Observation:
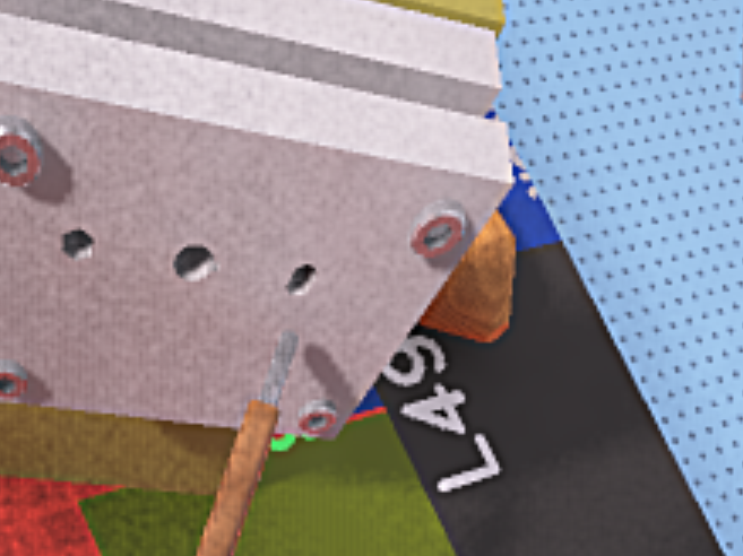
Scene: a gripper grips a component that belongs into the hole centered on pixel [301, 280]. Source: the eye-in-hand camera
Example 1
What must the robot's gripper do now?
Swing the component's tail end 21 degrees to the right, pivoting on its tip. Turn it 11 degrees clockwise, as seen from its tail end. Move the component 2.0 mm to the right and 6.2 mm toward the viewer. Then slide it straight in.
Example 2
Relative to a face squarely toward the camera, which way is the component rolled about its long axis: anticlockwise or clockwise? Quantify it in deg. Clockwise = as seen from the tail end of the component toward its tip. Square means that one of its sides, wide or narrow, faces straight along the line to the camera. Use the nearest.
Unclear from this view: somewhere between 18 degrees clockwise and 13 degrees anticlockwise. I'd look again from closer, or from another side.
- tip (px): [289, 340]
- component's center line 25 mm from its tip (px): [227, 518]
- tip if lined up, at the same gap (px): [303, 298]
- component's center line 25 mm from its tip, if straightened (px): [300, 519]
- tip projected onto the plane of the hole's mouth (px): [287, 324]
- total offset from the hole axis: 6.5 mm
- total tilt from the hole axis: 21 degrees
